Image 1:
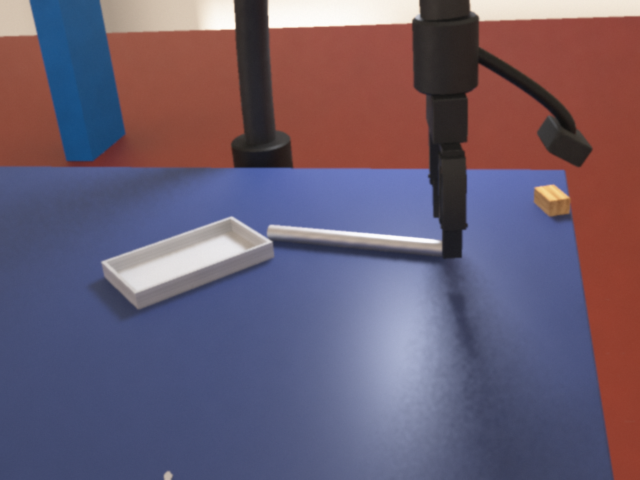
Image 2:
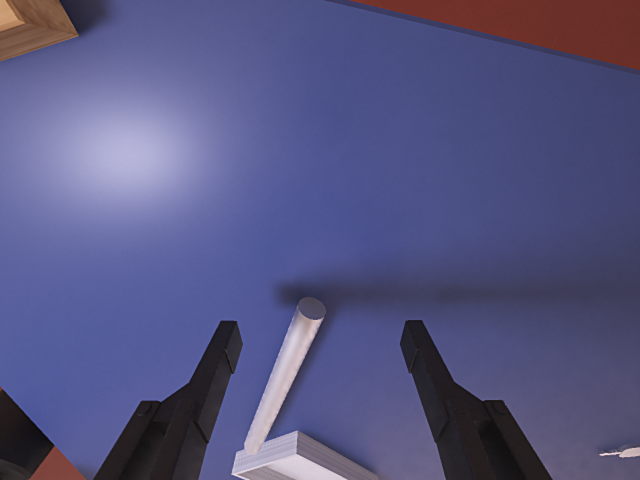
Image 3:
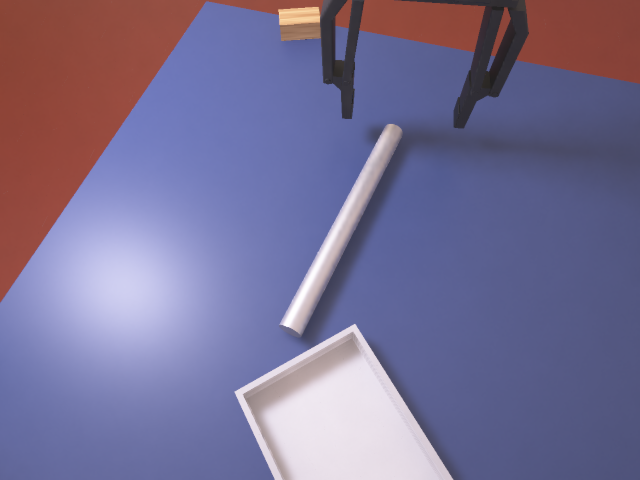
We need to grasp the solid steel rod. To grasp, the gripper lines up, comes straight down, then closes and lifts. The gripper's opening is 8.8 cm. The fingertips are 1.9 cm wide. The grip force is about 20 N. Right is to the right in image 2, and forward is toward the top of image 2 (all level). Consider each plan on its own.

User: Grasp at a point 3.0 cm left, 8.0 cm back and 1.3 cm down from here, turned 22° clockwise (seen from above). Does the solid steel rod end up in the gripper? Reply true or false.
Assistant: false

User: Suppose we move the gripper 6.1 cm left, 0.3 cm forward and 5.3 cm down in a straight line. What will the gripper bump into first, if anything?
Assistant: The table

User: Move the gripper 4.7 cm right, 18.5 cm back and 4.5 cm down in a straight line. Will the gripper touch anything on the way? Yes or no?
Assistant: Yes

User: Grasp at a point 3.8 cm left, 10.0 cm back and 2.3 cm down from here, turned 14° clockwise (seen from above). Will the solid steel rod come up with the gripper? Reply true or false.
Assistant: true

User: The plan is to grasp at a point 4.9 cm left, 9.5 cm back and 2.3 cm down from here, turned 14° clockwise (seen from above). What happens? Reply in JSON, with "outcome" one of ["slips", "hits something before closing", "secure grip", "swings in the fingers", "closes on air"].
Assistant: {"outcome": "secure grip"}

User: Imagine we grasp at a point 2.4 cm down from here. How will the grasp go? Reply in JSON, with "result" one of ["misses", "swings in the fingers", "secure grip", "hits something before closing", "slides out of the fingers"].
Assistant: {"result": "swings in the fingers"}
